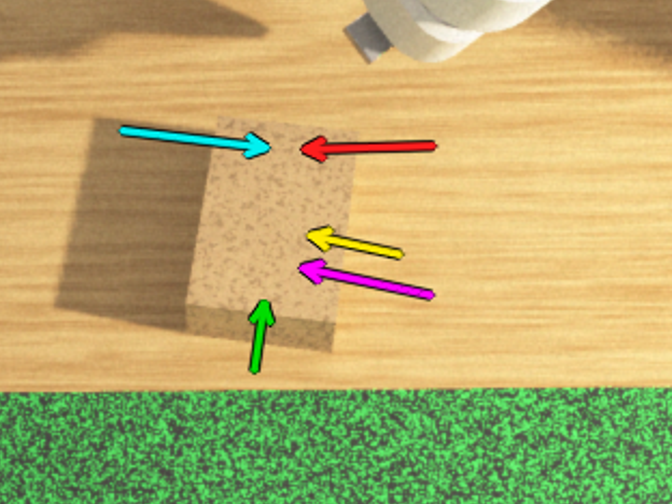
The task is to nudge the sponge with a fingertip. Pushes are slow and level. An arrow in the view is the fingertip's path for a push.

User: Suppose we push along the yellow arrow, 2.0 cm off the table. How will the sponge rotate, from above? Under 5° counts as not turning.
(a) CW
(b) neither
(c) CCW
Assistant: b
